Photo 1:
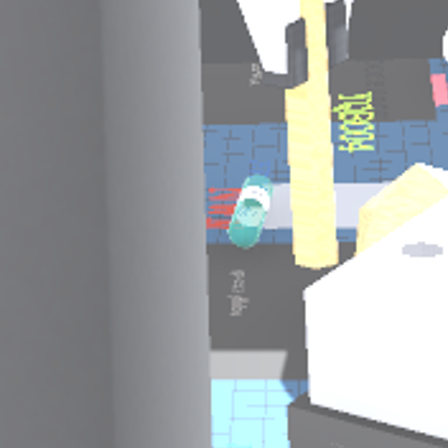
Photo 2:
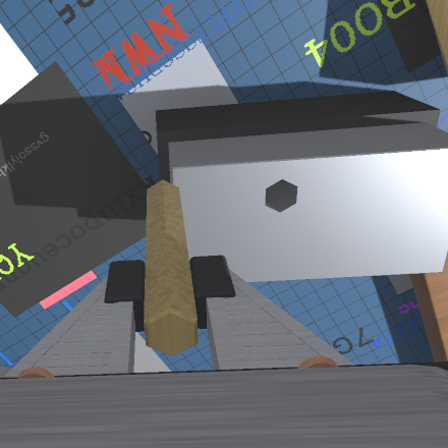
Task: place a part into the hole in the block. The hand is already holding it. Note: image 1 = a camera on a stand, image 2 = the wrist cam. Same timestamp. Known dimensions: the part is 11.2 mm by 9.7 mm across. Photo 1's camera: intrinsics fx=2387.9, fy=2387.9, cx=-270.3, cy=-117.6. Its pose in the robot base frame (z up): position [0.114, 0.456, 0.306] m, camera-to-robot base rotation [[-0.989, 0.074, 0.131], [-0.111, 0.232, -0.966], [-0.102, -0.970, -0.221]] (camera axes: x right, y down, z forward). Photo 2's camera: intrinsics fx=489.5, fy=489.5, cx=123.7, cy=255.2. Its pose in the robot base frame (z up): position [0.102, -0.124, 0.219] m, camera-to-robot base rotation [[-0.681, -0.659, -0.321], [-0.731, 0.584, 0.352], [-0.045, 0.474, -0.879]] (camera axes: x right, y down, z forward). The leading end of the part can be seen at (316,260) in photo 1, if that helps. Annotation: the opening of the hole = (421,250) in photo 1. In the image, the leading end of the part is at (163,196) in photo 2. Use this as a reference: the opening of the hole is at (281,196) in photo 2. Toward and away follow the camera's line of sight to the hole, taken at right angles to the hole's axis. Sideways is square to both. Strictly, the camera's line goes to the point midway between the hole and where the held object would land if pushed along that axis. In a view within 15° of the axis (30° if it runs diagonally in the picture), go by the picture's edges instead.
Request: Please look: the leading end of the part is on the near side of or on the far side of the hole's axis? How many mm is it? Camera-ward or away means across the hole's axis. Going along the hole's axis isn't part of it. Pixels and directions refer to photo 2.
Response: Near side, 18.3 mm
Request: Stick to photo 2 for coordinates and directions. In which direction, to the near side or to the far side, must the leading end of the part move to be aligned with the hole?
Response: Far side
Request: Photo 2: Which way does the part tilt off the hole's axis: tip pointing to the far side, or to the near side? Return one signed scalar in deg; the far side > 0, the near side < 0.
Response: 0
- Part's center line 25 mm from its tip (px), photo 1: (311,162)
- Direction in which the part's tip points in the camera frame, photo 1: [0.11, 0.97, 0.22]
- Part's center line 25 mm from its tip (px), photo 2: (165,231)
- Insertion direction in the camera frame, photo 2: [0.04, -0.47, 0.88]
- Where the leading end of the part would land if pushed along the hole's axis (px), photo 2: (162,185)
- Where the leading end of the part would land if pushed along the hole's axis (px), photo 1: (318,298)
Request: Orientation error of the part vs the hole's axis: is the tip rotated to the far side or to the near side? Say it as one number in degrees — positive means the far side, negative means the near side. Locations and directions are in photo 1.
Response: 0
